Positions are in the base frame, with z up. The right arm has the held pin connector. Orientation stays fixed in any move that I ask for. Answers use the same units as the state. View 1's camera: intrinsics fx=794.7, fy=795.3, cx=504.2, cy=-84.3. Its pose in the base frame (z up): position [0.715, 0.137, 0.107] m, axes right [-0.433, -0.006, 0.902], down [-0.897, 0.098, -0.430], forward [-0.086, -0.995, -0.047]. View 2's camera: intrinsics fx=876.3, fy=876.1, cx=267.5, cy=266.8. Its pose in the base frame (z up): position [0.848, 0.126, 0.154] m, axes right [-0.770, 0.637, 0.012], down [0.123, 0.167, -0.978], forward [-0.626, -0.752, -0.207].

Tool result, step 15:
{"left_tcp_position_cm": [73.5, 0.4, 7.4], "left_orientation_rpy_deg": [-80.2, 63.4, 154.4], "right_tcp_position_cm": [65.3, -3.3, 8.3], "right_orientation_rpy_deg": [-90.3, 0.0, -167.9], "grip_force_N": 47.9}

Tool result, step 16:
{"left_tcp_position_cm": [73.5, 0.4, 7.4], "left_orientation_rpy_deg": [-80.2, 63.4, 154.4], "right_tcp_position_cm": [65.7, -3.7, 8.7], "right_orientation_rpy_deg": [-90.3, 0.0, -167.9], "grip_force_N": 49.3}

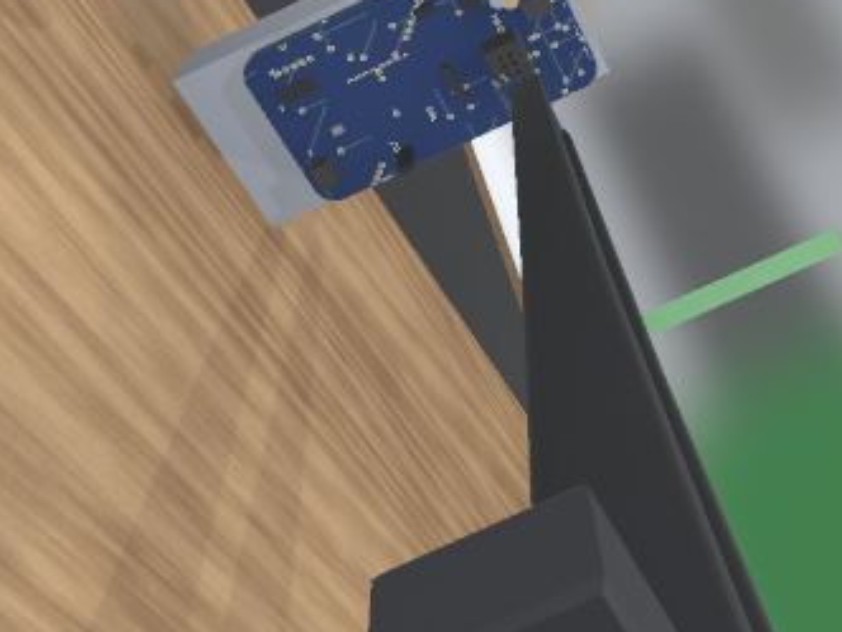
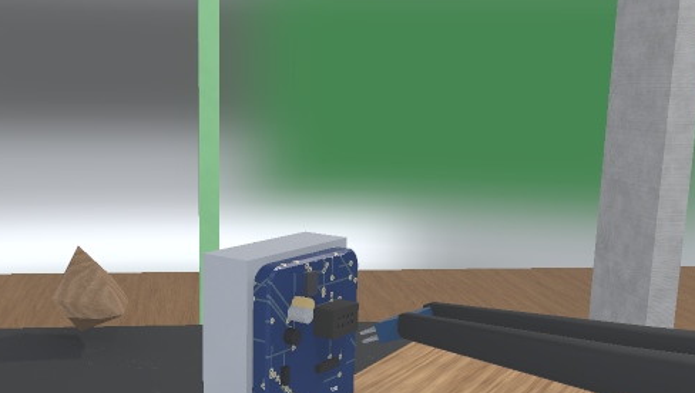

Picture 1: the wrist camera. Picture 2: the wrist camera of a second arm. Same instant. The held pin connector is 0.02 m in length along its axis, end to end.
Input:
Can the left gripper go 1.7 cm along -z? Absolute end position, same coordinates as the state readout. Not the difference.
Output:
[73.5, 0.4, 5.7]
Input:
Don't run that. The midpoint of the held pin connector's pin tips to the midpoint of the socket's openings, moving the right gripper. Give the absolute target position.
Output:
[65.9, -4.5, 9.0]
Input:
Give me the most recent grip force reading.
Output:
49.3 N
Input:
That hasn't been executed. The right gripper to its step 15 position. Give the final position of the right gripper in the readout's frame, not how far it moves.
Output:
[65.3, -3.3, 8.3]
